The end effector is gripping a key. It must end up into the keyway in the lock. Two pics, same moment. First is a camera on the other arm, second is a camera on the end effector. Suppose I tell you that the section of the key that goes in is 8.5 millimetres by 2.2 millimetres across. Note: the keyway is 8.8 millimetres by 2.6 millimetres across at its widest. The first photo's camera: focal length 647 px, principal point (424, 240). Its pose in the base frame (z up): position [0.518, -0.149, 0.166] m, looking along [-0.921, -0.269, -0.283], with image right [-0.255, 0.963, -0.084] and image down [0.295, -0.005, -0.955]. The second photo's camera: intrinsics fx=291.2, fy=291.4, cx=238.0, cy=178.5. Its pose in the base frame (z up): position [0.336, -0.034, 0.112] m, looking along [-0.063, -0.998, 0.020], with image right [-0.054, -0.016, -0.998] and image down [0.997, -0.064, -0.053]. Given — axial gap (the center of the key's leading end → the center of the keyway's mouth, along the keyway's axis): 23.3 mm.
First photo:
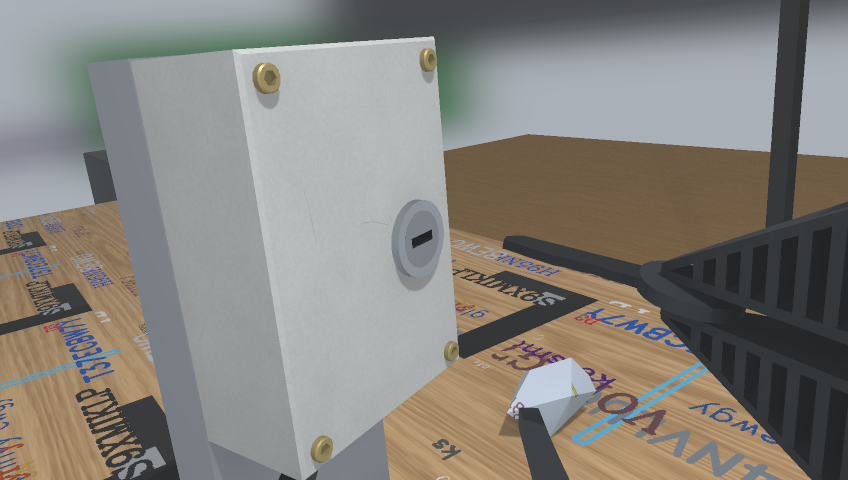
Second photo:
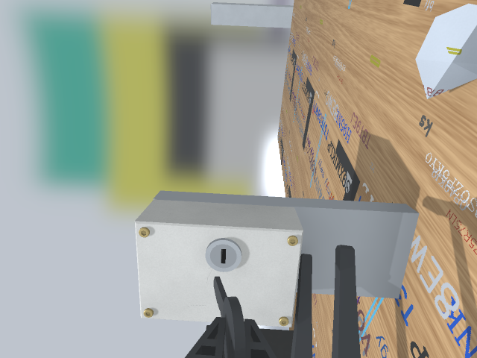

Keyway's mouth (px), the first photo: (422, 238)
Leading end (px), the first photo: (504, 242)
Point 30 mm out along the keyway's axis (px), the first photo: (530, 251)
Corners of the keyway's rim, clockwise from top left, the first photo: (411, 238), (431, 229), (432, 238), (412, 248)
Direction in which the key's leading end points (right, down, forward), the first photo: [-0.93, -0.25, 0.29]
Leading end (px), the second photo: (215, 282)
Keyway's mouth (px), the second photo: (223, 256)
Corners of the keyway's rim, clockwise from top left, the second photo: (221, 248), (226, 249), (225, 263), (220, 263)
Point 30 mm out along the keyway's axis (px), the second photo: (217, 293)
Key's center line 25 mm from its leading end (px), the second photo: (224, 309)
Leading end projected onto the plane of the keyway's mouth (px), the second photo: (220, 255)
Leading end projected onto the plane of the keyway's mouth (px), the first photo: (422, 232)
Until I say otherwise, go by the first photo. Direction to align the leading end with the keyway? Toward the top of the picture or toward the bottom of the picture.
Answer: Down
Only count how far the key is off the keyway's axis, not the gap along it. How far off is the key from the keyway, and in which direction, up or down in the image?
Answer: 2 mm up
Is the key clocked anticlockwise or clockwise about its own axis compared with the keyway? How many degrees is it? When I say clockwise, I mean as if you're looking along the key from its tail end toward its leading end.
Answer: 0.4 degrees clockwise
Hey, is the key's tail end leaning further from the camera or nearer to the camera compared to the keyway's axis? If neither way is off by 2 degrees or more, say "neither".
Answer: Further
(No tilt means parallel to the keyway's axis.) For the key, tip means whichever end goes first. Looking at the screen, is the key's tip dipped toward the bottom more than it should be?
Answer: No
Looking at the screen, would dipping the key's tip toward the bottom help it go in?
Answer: Yes
